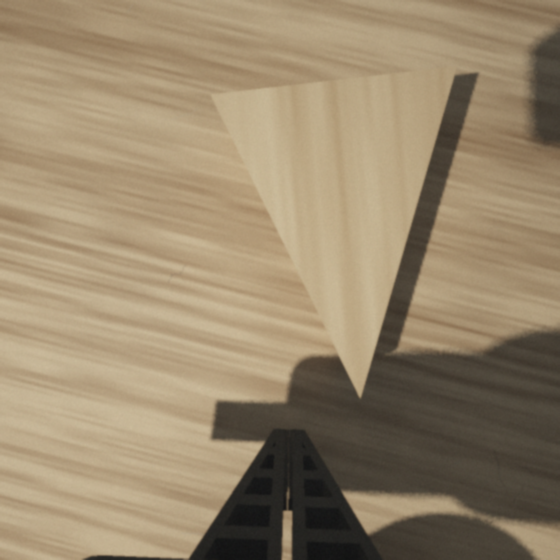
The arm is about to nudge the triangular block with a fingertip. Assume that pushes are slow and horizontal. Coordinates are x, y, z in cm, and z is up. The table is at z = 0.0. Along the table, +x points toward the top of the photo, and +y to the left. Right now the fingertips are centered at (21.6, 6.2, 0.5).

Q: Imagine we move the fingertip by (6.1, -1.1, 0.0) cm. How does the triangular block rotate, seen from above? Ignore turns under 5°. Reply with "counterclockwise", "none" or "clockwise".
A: counterclockwise
